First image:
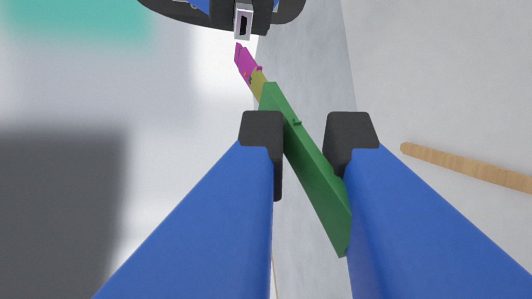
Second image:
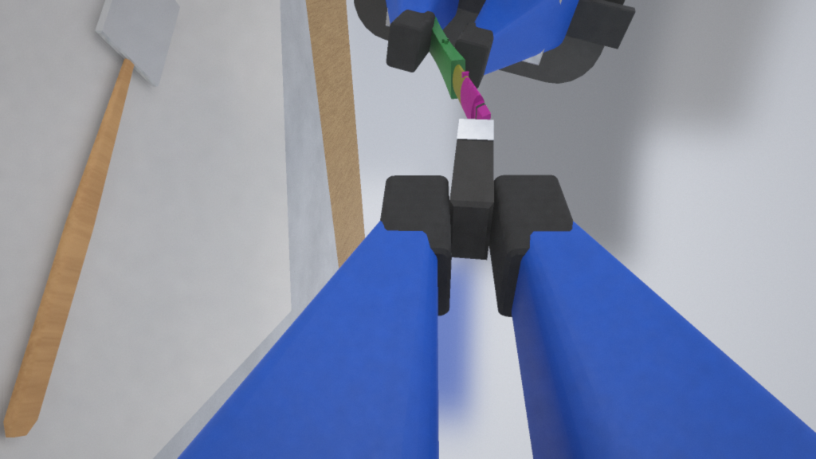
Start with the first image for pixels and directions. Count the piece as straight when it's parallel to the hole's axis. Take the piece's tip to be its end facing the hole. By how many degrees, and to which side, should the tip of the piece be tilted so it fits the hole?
15° to the right
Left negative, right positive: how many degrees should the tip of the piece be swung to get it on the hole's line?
15°
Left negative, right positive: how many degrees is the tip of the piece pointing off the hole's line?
-15°
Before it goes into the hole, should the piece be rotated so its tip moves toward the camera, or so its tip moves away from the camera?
It should be rotated so its tip moves away from the camera.
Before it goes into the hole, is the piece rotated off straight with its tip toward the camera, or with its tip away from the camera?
It's rotated with its tip toward the camera.
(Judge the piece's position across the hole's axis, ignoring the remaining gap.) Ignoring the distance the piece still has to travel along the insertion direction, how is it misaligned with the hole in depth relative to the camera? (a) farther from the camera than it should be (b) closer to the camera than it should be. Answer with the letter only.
a
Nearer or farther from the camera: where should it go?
nearer
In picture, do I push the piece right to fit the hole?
Yes
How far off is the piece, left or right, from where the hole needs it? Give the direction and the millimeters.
2.8 mm left
